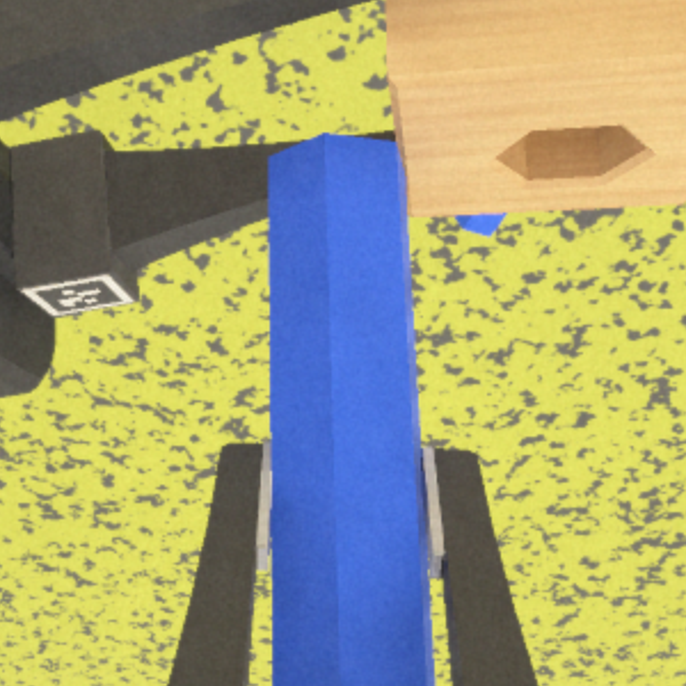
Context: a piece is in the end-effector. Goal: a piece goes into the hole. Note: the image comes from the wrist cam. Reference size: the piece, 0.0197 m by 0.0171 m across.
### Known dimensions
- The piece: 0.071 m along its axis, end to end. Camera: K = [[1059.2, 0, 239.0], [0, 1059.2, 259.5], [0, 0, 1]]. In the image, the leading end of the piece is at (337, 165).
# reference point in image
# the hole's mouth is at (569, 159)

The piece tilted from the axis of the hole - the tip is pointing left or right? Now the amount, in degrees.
Left, 2°
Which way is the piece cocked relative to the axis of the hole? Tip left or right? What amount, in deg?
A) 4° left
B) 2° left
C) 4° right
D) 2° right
B
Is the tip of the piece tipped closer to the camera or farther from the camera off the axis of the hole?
Farther
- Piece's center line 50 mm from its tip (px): (350, 544)
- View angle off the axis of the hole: 66°
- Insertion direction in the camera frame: [0.02, -0.94, 0.33]
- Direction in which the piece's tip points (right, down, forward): [0.00, -0.93, 0.36]
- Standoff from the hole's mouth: 1 mm
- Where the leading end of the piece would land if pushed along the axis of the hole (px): (337, 158)
